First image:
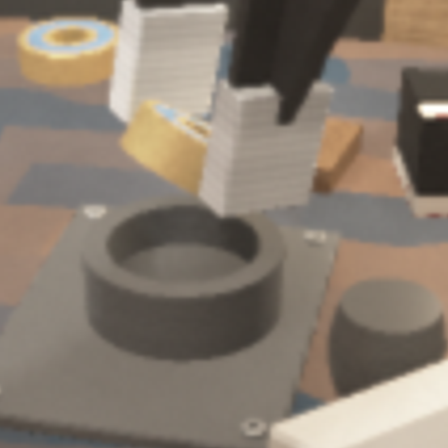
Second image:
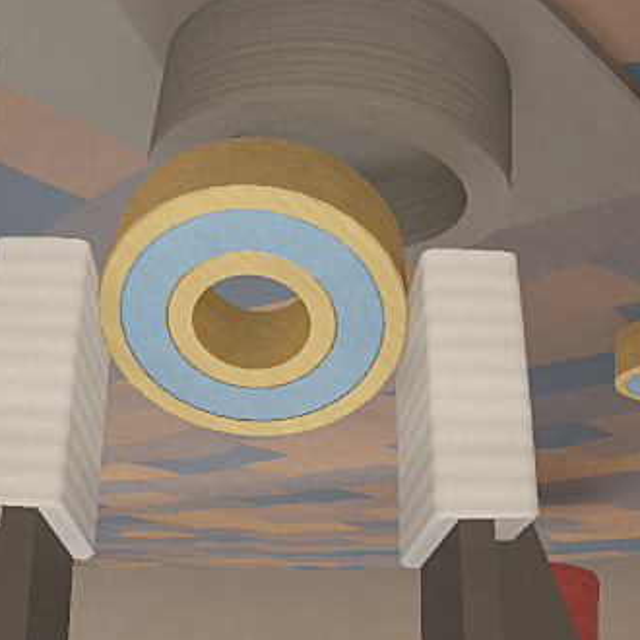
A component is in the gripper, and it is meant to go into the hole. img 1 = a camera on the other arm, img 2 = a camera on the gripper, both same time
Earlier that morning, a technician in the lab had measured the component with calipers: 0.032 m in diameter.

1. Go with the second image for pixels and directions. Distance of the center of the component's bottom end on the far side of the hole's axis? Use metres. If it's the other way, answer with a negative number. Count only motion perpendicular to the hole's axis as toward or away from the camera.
-0.0046
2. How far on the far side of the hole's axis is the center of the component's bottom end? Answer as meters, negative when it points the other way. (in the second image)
-0.0046
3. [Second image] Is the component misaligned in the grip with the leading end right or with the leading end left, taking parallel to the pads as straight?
Right
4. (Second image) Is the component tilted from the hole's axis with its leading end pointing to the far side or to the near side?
Far side
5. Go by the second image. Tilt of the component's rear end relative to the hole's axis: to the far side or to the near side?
Near side
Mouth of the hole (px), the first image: [183, 242]
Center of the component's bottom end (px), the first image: [186, 176]
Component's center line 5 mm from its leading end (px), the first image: [197, 156]
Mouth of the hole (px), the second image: [327, 196]
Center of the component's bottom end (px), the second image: [259, 267]
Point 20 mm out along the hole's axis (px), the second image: [312, 356]
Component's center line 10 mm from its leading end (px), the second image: [251, 322]
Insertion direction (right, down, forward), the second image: [0.11, -0.95, 0.30]
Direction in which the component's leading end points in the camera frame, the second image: [0.07, -0.63, 0.78]
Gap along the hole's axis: 0.0118 m
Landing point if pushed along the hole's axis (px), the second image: [270, 171]
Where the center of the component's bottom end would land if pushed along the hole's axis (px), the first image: [186, 223]
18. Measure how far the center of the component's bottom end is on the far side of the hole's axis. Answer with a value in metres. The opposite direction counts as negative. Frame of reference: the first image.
0.0083
